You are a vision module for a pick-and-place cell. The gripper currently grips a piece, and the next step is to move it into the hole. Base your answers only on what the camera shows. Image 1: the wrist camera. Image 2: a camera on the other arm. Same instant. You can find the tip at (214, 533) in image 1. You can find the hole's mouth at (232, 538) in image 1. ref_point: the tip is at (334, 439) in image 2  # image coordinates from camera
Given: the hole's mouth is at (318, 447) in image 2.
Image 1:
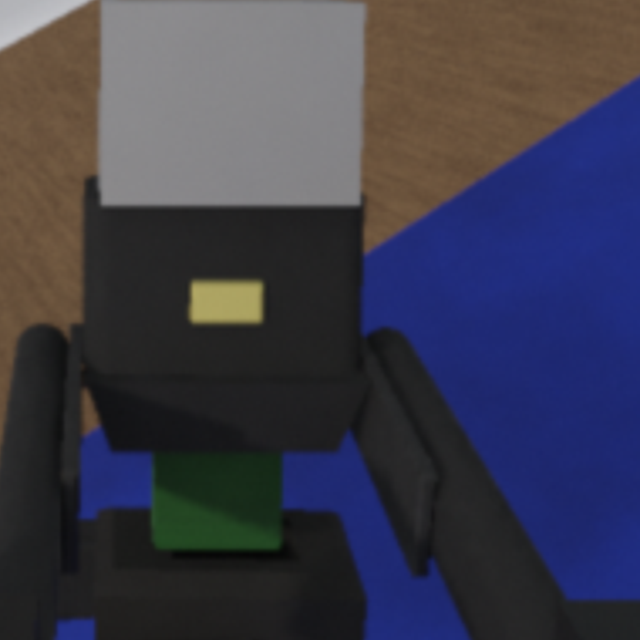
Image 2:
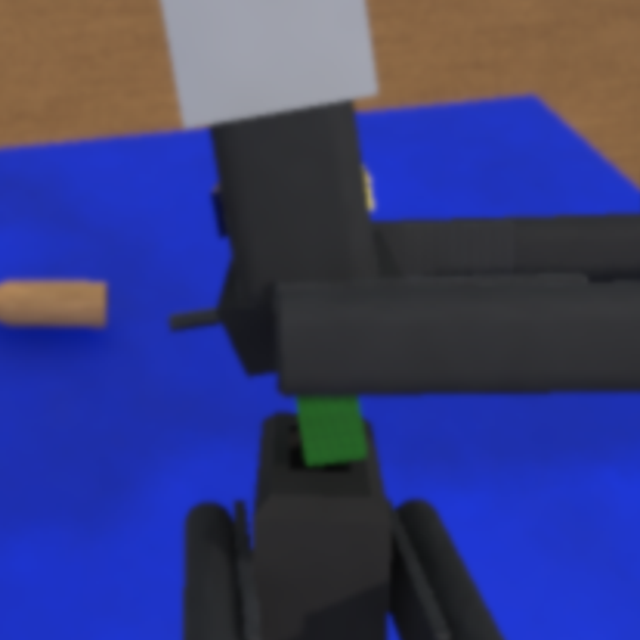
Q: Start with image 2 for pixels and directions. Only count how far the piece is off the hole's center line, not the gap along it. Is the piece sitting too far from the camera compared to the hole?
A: No
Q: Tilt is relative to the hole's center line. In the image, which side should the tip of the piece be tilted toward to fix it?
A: Left
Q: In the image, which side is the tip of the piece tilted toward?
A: Right
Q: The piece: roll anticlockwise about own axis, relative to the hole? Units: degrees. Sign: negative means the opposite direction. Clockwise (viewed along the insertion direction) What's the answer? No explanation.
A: 0
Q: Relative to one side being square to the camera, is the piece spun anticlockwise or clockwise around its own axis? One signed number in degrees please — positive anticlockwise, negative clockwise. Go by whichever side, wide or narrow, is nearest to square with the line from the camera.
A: -1
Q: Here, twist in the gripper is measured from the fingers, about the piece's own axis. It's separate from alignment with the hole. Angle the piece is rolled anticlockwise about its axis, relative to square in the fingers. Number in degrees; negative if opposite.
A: 0
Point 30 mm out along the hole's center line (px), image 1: (243, 329)
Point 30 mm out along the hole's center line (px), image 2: (321, 231)
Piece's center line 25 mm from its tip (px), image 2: (305, 258)
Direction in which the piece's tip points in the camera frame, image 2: [0.18, 0.97, 0.19]
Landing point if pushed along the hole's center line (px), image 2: (334, 455)
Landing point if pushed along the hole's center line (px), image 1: (213, 548)
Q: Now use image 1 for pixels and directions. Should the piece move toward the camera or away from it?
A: away
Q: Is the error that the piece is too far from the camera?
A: No
